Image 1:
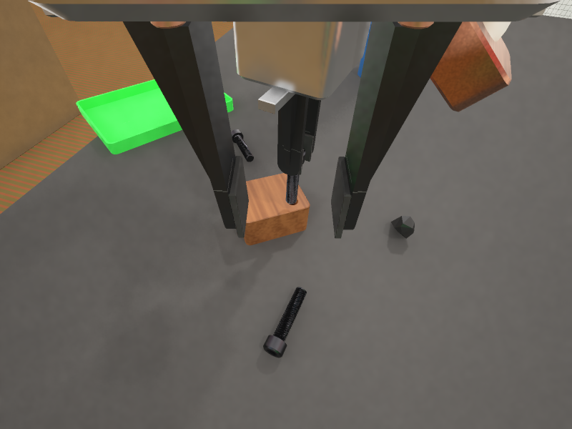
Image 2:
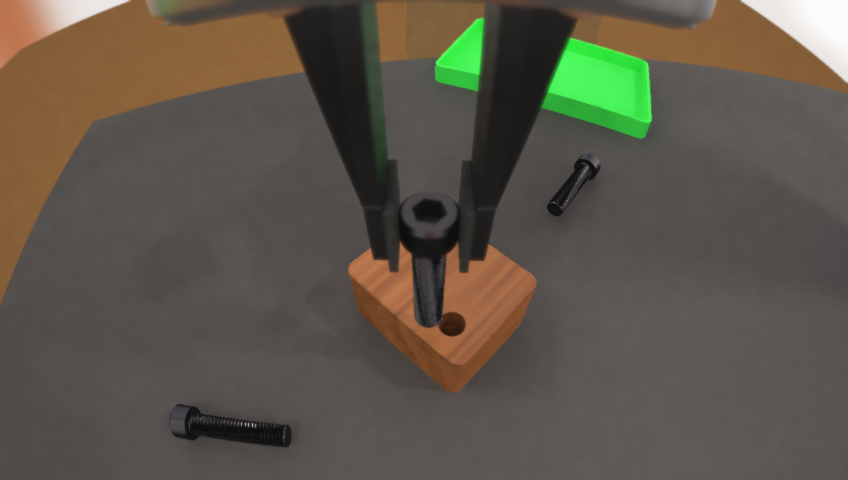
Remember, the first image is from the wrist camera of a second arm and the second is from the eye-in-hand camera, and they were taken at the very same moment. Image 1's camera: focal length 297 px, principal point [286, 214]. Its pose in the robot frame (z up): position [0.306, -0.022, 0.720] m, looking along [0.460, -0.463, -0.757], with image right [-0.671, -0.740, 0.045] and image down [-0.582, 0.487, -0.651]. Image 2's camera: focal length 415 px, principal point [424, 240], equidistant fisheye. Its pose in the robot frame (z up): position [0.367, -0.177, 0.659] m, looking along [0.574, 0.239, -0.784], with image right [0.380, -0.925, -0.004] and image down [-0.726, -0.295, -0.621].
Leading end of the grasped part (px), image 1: [291, 200]
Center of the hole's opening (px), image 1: [292, 201]
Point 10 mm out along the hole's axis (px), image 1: [293, 193]
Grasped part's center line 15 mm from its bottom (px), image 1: [292, 188]
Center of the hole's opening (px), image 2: [451, 323]
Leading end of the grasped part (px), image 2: [428, 315]
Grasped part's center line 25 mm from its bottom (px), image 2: [428, 276]
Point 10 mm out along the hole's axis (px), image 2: [453, 311]
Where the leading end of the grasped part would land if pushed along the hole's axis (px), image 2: [428, 328]
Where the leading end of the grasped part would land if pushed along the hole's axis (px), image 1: [290, 208]
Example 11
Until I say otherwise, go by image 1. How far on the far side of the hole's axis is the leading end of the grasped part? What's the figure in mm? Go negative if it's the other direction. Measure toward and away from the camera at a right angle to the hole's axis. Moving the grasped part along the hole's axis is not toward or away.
-9
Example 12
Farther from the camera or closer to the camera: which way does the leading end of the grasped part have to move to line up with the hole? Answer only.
Farther
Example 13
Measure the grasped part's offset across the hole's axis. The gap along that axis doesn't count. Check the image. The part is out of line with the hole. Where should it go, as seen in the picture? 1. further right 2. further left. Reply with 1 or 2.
1
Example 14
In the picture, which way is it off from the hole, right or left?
left
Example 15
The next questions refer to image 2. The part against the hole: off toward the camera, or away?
toward the camera
